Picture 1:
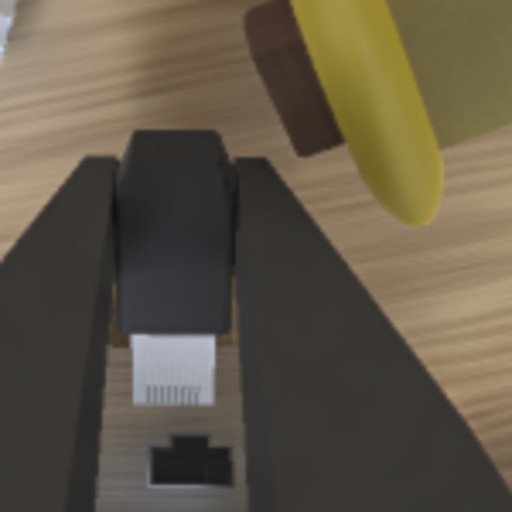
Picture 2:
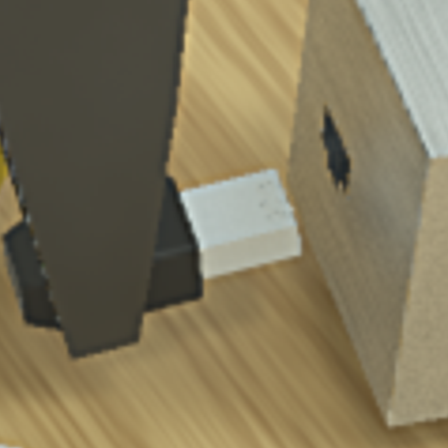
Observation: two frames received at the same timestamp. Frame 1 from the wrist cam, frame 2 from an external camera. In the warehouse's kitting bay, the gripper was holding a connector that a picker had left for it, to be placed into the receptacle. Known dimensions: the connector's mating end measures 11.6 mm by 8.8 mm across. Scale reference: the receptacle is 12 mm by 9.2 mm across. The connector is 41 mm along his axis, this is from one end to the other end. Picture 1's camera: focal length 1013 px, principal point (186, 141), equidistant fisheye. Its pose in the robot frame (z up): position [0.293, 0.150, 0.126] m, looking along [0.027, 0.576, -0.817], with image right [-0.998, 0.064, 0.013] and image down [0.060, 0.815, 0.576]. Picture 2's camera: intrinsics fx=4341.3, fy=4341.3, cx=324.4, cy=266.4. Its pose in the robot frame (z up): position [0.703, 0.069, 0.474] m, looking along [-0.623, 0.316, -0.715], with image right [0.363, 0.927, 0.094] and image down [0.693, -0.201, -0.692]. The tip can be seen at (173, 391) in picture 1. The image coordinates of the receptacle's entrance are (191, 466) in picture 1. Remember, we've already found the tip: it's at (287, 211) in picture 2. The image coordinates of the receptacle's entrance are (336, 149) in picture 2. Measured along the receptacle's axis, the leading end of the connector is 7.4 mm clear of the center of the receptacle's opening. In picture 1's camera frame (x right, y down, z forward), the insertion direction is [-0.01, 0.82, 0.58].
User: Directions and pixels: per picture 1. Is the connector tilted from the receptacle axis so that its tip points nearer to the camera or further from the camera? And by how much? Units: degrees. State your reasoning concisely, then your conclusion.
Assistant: If it were straight, the connector would be seen about 41° from end-on
It's seen about 49° from end-on
Its rear end leans 49 - 41 = 8° further from the camera, so its tip points nearer to the camera
So: 8° nearer
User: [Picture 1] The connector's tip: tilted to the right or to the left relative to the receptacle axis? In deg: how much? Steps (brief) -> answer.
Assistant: Tip at (173, 391)
30 mm back along its center line: (175, 220)
If it were straight, that would be at (172, 239)
The difference has a component of 2.4 px to the right
At about 7.63 px/mm, that's 2.4 / 7.63 = 0.3 mm
Its rear end leans asin(0.3 / 30) = 1° that way, so its tip points to the left
So: 1° left
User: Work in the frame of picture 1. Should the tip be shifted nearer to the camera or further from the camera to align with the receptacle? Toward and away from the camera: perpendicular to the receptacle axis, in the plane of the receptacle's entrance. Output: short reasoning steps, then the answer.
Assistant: Picture 1: tip at (173, 391), receptacle at (191, 466)
Picture 2: tip at (287, 211), receptacle at (336, 149)
Let g be the gap along the axis, d the offset away from picture 1's camera, and s the offset to the right in picture 1
s ≈ -2.7 mm
In picture 1 it looks 11.3 mm out along the axis: 0.59 g + 0.8 d + 0.01 s = 11.3
In picture 2 it looks 8.3 mm out along the axis: 0.96 g + 0.2 d + 0.19 s = 8.3
Solving: g = 7.4 mm, d = 8.7 mm
So: Nearer
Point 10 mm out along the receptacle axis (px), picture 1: (191, 424)
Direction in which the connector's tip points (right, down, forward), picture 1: [-0.02, 0.89, 0.45]
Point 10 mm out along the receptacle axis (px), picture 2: (270, 159)
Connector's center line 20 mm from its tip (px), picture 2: (155, 244)
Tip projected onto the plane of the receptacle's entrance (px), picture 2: (336, 203)
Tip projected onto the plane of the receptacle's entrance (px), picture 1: (173, 422)
